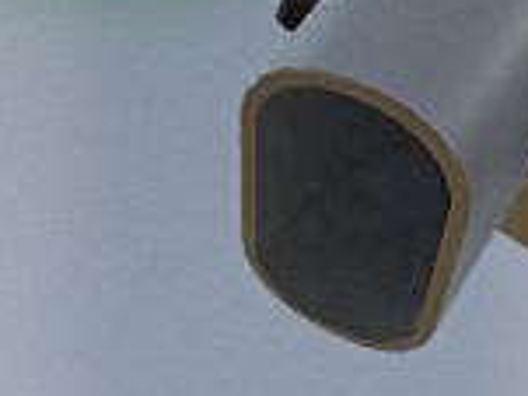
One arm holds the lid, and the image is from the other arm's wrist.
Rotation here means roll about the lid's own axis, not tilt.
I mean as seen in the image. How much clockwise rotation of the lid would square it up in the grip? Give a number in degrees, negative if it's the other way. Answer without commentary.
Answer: 8
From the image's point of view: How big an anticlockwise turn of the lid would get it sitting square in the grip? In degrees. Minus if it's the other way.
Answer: -8
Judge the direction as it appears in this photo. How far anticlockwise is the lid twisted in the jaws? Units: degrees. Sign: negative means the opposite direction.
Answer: 8
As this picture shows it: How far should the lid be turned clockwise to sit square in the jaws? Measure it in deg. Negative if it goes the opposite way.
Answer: 8
